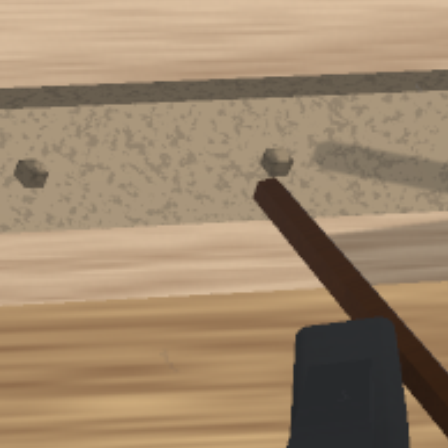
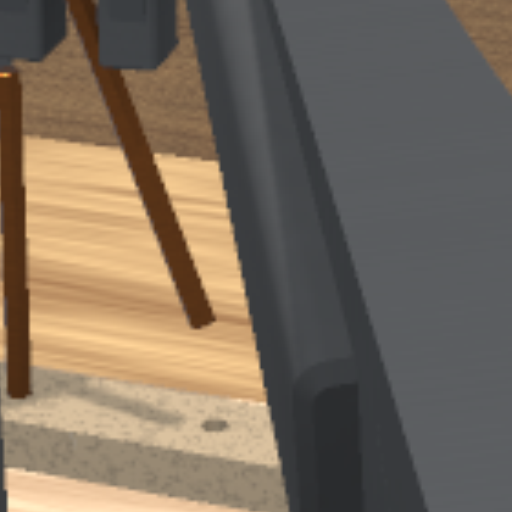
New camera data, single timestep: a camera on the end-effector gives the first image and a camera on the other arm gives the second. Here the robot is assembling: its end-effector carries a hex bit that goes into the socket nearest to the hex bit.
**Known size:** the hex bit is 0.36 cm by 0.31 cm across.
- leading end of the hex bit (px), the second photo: (203, 324)
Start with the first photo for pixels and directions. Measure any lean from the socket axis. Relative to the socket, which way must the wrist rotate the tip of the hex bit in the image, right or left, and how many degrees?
Right, 21 degrees
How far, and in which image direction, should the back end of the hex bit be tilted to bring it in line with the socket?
21° to the left
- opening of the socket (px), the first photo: (276, 162)
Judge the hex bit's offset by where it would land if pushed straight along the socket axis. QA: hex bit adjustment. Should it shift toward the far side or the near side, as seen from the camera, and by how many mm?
Far side, 3.4 mm
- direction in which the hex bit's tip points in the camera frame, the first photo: [-0.45, -0.51, 0.73]
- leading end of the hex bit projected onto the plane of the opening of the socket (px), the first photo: (275, 133)
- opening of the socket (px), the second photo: (214, 425)
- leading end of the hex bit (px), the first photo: (268, 192)
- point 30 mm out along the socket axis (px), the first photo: (263, 289)
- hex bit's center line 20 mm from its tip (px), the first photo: (340, 277)
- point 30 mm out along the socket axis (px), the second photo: (212, 210)
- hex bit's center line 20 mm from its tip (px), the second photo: (147, 178)
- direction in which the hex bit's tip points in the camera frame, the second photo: [0.35, 0.92, 0.16]
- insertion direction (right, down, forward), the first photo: [-0.10, -0.56, 0.82]
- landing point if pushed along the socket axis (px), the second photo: (204, 437)
